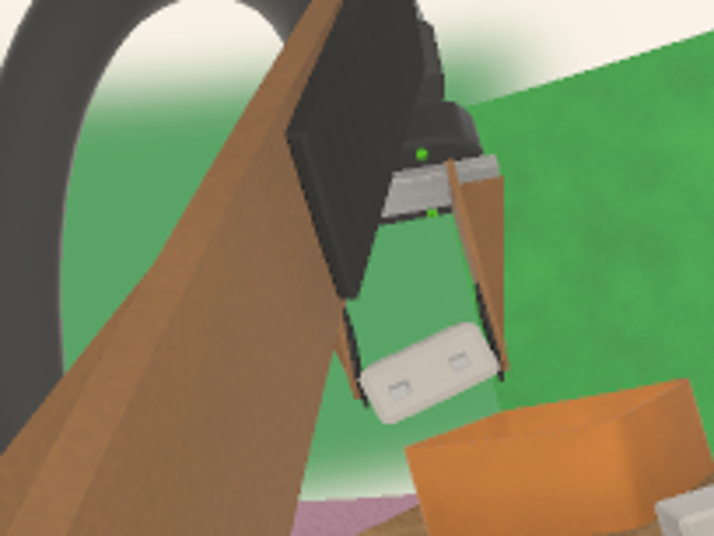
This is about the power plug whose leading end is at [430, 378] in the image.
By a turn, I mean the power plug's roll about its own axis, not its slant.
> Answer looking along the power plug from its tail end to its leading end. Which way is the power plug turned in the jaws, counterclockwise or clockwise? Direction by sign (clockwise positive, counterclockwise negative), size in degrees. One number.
15

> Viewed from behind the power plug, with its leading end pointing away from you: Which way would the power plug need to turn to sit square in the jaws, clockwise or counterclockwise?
Counterclockwise
